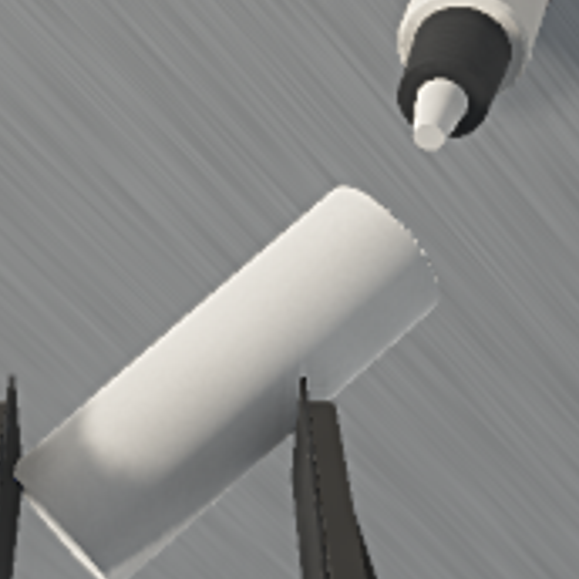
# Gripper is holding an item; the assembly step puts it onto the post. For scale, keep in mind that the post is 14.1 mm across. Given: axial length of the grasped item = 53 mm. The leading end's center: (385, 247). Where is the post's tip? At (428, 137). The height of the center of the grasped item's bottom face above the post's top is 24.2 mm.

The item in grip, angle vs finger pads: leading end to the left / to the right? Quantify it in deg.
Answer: Right, 48 degrees

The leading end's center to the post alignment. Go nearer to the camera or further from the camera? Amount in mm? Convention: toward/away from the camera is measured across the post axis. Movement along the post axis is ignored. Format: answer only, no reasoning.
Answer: Further, 1.7 mm

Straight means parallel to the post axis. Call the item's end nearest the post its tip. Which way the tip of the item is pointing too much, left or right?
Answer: It points too much to the right.

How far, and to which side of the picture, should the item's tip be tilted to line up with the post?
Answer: 27° to the left

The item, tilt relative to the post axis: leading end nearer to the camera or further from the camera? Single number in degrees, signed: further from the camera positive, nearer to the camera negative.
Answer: -23

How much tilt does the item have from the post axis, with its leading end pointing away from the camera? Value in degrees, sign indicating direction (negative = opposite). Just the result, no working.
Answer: -23

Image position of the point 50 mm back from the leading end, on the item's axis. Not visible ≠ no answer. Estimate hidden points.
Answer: (80, 514)

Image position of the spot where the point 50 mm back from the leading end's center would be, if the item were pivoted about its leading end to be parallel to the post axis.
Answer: (263, 567)
